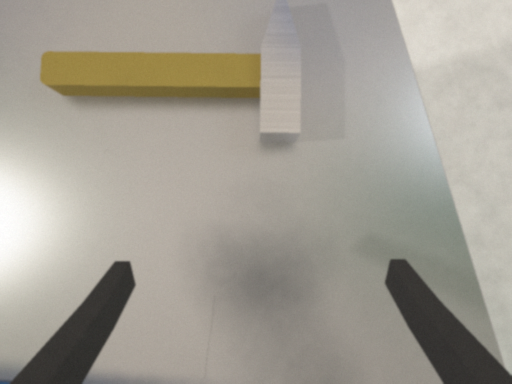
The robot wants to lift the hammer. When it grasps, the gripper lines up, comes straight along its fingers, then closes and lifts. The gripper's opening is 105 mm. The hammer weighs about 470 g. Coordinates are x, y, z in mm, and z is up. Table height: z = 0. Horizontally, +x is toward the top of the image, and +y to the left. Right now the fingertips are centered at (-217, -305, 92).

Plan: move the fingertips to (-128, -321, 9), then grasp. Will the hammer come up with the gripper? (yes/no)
yes

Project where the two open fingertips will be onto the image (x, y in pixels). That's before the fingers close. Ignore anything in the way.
(206, 121) and (354, 120)

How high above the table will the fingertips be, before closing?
9 mm

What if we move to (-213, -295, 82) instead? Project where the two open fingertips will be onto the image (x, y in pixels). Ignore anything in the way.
(120, 259) and (354, 257)

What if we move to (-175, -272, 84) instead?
(70, 174) and (302, 173)

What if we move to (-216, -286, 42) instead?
(134, 254) and (316, 253)

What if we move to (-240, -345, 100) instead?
(227, 338) and (503, 336)
